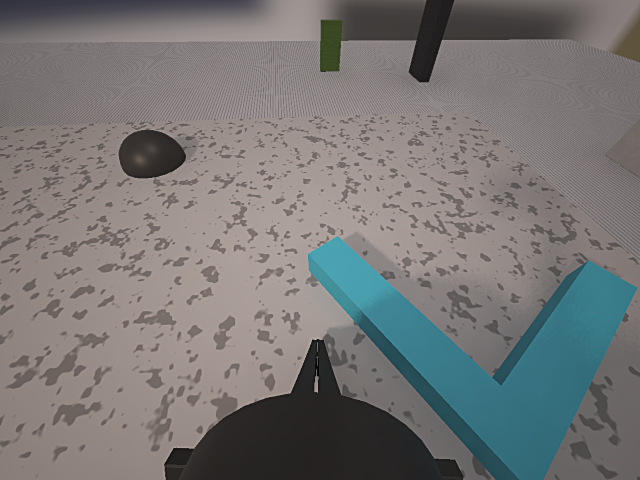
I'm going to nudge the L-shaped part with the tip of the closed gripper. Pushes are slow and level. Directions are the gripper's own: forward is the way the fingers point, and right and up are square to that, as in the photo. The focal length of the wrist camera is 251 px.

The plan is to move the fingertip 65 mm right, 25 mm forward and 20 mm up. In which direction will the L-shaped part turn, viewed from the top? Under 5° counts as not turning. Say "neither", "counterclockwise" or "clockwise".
clockwise
